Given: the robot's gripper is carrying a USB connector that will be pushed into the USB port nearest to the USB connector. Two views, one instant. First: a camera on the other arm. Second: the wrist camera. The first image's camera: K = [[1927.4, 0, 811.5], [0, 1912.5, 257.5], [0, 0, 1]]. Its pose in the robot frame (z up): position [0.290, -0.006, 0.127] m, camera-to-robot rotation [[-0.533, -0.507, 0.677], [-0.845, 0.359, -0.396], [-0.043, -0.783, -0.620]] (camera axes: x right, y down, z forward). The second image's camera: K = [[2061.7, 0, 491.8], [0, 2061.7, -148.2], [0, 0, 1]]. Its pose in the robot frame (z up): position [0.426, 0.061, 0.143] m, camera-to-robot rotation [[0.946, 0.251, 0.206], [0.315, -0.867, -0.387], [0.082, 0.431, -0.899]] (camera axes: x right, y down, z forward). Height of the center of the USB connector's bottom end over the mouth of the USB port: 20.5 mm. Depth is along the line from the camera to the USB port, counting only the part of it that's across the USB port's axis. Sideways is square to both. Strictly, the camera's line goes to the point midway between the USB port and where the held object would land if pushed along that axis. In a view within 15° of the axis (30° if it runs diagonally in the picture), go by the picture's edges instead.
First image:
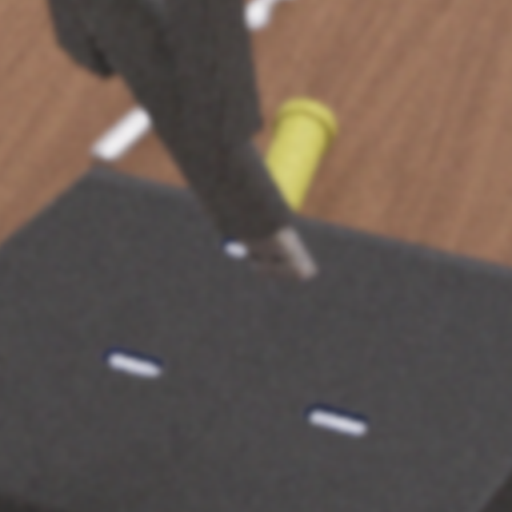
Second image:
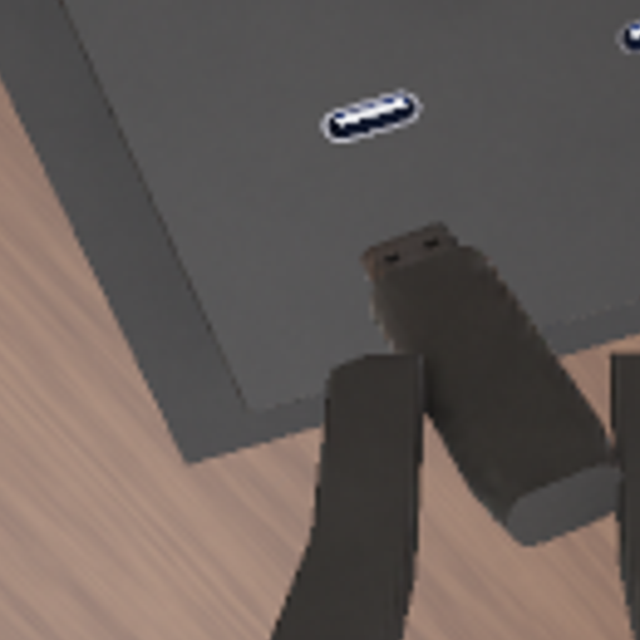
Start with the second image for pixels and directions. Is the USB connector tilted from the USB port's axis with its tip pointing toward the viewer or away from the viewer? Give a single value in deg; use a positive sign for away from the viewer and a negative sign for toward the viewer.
8
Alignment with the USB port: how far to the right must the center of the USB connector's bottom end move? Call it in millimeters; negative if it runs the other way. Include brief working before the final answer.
Tip at (404, 245), USB port at (371, 116)
Gap along the axis ≈ 20.5 mm
Pushed straight in, it lands at (395, 116)
Its miss has a component of 24.0 px to the right
Scale that way ≈ 10.48 px/mm
Offset = 24.0 / 10.48 = 2.3 mm
So: -2.3
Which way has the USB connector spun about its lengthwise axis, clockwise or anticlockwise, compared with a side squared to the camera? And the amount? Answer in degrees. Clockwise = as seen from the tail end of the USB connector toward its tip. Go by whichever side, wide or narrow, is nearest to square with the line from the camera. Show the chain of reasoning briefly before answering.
Across its tip, its midline runs from (360, 262) to (448, 229)
Square to the camera, that would run from (364, 272) to (444, 219)
So it's rolled about 15° clockwise
So: Clockwise, 15 deg
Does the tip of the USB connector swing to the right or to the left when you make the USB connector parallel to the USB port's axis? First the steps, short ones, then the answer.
Tip at (404, 245)
30 mm back along its center line: (520, 431)
If it were straight, that would be at (422, 491)
The difference has a component of 101.7 px to the right
At about 13.58 px/mm, that's 101.7 / 13.58 = 7.5 mm
Its tail end leans asin(7.5 / 30) = 14° that way, so its tip points to the left
So: Right
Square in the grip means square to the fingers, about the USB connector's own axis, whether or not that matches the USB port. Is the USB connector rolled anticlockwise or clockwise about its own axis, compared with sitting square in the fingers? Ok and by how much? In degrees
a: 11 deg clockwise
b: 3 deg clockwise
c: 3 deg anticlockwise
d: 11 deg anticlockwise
d
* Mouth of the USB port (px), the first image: (336, 417)
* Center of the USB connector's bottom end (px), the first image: (287, 273)
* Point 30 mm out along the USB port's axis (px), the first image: (281, 213)
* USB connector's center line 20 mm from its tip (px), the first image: (198, 128)
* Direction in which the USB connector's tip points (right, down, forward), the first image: [0.32, 0.77, 0.55]
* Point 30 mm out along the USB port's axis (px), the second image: (381, 315)
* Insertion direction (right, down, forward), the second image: [-0.08, -0.43, 0.90]
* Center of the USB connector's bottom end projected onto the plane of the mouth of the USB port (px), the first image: (324, 409)
